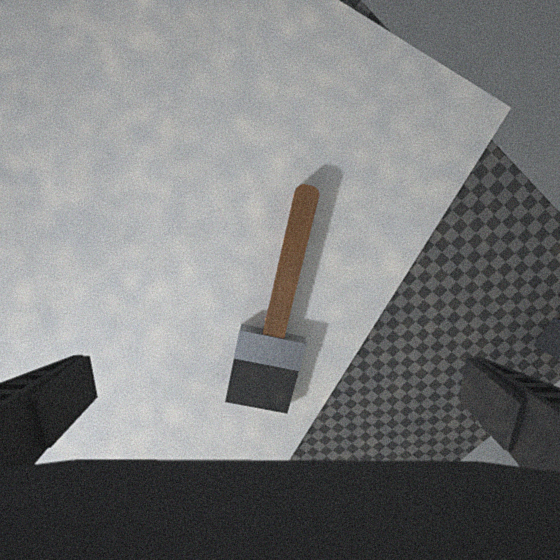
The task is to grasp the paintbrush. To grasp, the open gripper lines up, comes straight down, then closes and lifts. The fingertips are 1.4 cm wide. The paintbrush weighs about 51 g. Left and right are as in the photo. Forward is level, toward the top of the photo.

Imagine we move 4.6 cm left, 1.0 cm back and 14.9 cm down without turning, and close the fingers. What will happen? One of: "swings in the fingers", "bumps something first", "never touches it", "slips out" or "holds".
bumps something first

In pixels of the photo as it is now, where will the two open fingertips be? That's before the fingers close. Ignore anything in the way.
(153, 278) and (288, 279)

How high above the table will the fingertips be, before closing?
0.5 cm

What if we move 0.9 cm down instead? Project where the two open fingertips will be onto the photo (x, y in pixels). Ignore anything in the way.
(113, 359) and (443, 361)

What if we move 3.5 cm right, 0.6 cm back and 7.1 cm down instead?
(244, 308) and (445, 309)

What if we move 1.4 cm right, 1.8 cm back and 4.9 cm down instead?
(194, 348) and (422, 350)

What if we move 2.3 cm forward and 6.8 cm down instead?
(171, 256) and (386, 257)

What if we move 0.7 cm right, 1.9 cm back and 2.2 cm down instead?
(158, 386) and (437, 388)

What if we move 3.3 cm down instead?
(145, 328) and (411, 329)
